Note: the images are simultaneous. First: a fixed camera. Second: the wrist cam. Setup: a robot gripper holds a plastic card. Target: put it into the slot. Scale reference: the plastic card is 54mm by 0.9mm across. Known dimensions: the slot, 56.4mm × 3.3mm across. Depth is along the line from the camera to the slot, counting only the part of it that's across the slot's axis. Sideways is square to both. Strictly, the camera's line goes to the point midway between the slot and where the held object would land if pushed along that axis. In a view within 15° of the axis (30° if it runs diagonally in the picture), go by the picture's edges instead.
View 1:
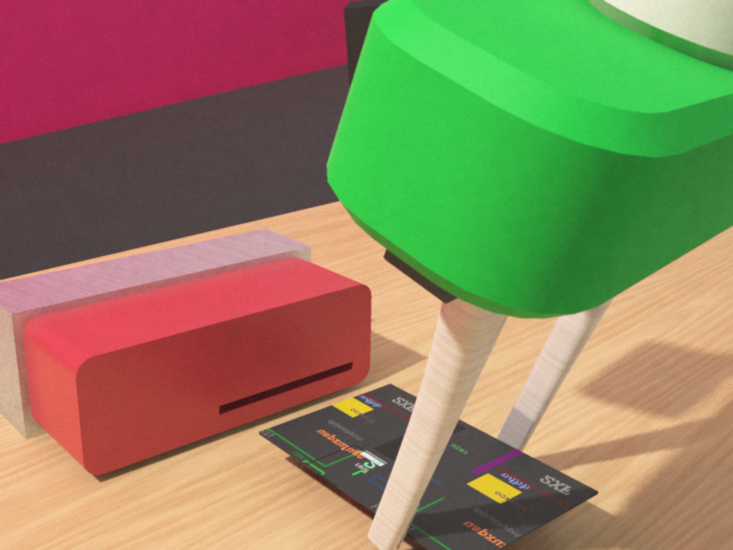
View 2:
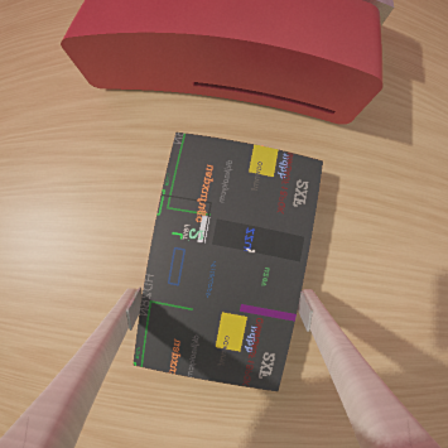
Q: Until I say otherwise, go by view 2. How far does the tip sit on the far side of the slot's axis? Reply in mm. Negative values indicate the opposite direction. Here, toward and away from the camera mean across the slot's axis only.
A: -2.4
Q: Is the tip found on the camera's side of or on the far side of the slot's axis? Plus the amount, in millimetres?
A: camera's side, 2.4 mm
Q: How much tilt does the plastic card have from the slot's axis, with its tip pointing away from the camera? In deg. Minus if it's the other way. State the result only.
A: 0
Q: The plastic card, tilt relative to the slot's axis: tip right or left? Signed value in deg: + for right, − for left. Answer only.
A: 0
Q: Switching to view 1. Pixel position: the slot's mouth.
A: (289, 386)
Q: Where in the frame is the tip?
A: (328, 407)
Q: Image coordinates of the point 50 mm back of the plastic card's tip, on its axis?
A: (436, 471)
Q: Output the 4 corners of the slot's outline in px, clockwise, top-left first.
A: (219, 406), (352, 361), (352, 369), (219, 415)
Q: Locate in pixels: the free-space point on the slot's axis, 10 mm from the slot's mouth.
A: (307, 397)
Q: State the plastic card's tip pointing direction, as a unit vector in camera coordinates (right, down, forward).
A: [-0.65, -0.26, 0.72]
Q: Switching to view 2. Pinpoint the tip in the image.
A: (250, 143)
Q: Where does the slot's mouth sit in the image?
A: (264, 95)
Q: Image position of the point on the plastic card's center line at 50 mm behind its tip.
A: (223, 281)
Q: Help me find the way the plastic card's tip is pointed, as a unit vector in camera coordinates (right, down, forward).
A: [0.19, -0.98, -0.09]
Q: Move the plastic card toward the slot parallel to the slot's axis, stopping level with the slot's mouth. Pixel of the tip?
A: (260, 91)
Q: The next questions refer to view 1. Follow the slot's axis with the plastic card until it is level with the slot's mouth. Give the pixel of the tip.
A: (285, 382)
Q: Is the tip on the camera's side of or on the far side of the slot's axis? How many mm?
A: camera's side, 2.9 mm
